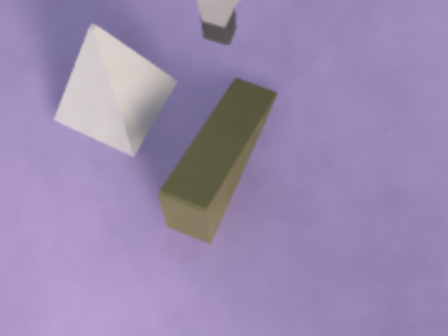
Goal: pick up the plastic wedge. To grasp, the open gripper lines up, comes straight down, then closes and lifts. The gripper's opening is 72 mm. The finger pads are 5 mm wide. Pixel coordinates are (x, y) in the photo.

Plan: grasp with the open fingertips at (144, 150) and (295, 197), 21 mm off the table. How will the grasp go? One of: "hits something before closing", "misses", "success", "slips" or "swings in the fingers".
success
